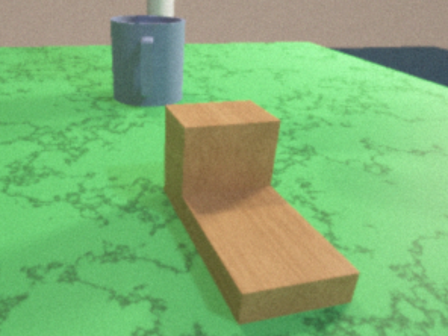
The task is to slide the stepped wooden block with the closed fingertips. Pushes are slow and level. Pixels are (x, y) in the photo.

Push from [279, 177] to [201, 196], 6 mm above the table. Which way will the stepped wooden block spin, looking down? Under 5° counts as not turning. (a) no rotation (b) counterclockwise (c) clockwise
b

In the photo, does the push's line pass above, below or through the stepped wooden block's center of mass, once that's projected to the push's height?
Above it

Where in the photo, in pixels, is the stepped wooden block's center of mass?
[230, 187]
